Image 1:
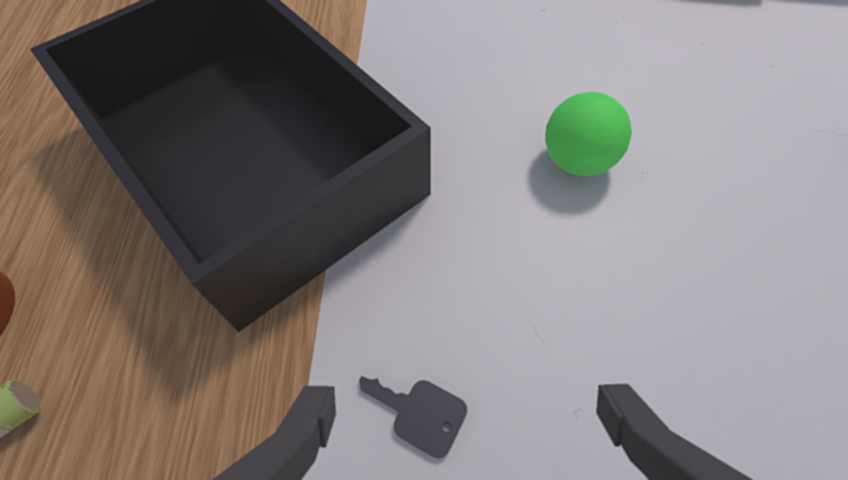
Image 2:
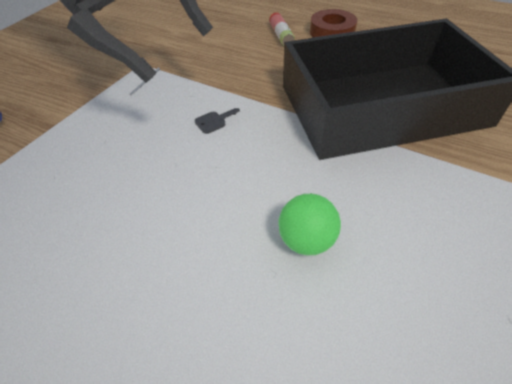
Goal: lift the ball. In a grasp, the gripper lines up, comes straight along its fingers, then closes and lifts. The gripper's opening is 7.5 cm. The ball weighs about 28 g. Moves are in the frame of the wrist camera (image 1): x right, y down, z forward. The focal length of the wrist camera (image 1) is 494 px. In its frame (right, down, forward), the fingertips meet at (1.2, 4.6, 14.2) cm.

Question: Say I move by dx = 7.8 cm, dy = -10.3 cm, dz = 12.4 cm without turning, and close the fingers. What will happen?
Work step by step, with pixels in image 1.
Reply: Open fingertips: (520, 135) and (660, 133)
Their height above the table: 2.6 cm
Way in: clear.
The fingers overlap it by 1.8 cm from their tips.
Width at the pads: 4.3 cm
Once gripped, the pads press on it about 10° from head-on.
Weight: about 28 g
Center of mass: (587, 134)
The pads can hold that.
Answer: It's held firmly, and lifts cleanly.

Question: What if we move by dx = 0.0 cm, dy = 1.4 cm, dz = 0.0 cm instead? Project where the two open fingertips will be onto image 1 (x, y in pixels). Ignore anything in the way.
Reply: (335, 449) and (596, 448)

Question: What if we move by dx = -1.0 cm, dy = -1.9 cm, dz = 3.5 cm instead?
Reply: (324, 315) and (533, 313)
